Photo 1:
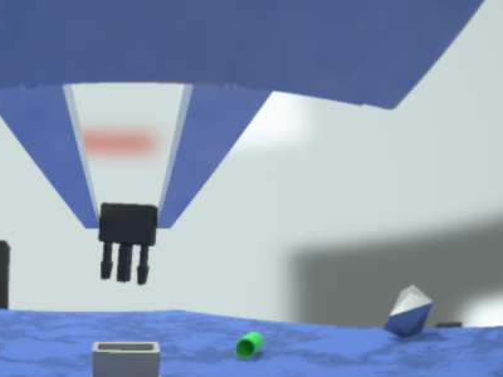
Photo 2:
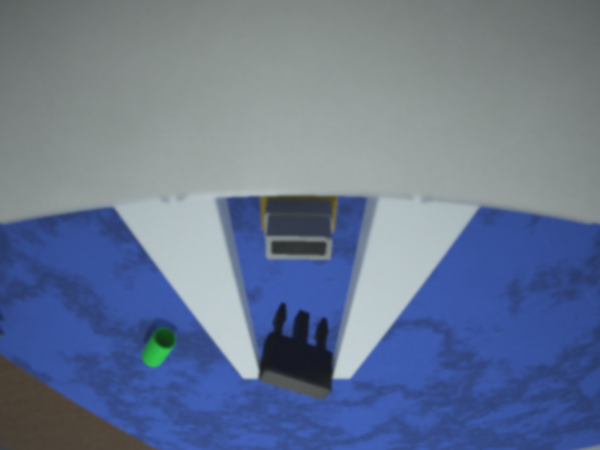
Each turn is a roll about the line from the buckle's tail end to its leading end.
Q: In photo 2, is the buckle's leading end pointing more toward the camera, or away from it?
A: Away
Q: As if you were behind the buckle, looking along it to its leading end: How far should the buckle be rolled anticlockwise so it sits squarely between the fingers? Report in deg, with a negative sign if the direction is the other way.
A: 23
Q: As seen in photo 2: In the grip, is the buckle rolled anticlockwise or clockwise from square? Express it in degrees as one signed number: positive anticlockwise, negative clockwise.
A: -23
